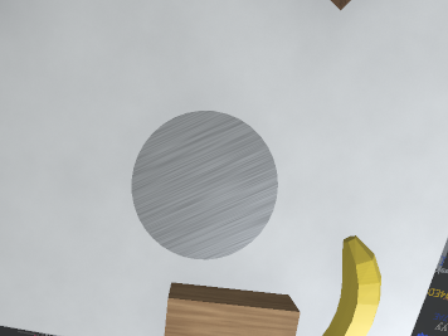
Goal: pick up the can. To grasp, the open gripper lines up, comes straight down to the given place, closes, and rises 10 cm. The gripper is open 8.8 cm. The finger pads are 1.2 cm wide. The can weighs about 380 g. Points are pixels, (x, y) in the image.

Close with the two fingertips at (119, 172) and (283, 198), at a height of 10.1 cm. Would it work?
Yes
